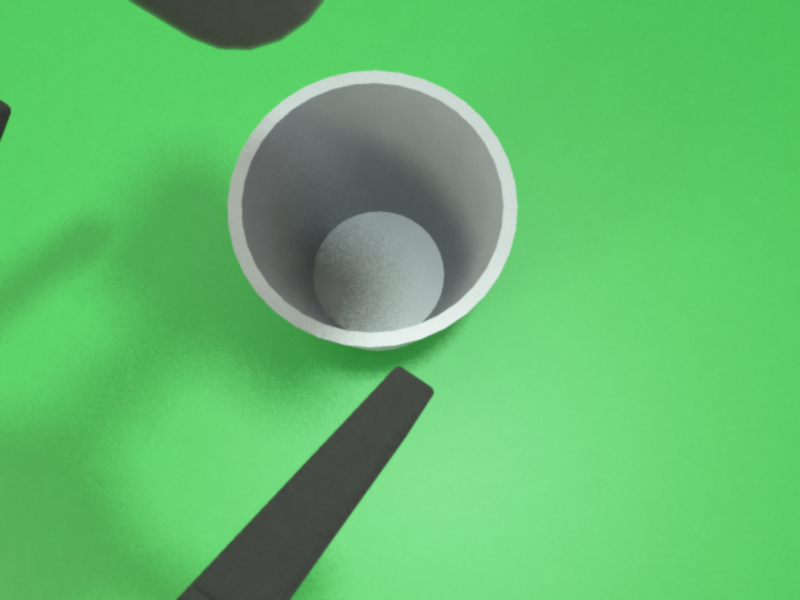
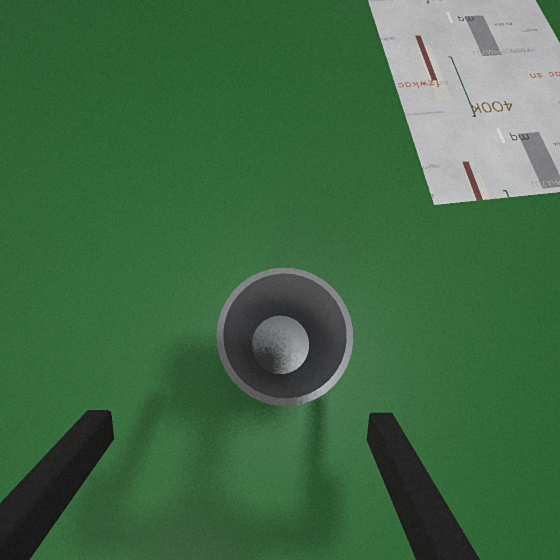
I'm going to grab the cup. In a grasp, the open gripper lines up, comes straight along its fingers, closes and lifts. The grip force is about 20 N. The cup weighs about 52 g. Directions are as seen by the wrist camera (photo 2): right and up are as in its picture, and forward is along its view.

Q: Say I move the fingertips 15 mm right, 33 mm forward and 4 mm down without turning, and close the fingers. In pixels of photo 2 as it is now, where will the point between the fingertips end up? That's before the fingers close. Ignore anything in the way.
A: (281, 401)

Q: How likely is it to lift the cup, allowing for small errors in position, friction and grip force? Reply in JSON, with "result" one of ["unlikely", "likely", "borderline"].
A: {"result": "unlikely"}
